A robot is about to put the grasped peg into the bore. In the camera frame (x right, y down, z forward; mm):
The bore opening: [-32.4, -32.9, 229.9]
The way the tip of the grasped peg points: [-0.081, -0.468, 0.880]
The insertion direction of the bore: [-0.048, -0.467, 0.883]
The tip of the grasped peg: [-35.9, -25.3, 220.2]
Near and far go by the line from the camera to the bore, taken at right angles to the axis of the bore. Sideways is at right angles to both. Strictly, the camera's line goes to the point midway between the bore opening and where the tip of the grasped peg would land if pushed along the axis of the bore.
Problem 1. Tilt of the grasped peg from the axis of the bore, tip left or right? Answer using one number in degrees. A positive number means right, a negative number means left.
-2
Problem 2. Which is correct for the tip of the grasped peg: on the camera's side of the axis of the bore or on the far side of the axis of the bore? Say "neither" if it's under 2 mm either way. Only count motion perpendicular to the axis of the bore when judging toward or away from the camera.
far side
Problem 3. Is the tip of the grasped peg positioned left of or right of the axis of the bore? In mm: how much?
3.2 mm left
